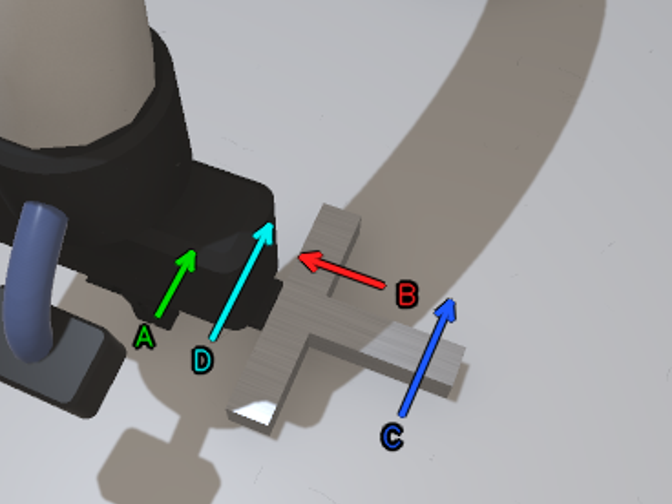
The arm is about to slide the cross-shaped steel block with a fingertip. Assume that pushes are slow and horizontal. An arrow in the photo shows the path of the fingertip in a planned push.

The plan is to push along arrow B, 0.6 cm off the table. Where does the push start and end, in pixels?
From [382, 285] to [302, 257]

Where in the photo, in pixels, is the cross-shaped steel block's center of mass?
[297, 314]

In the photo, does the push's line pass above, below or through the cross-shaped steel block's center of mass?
Above it

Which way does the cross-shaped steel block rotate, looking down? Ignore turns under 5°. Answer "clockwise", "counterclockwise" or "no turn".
counterclockwise
